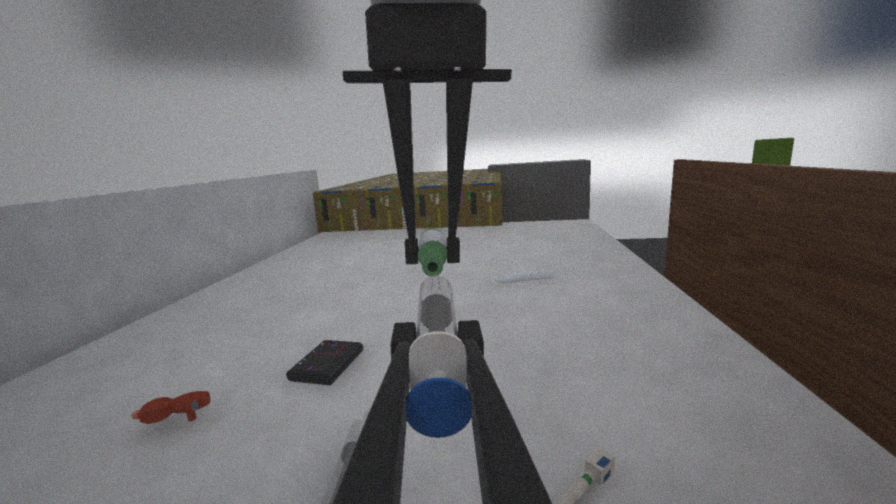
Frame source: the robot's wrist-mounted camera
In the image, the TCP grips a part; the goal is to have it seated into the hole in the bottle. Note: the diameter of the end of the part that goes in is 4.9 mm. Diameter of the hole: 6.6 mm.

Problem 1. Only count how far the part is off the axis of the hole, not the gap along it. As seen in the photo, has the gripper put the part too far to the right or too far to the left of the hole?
It has put it too far to the right.
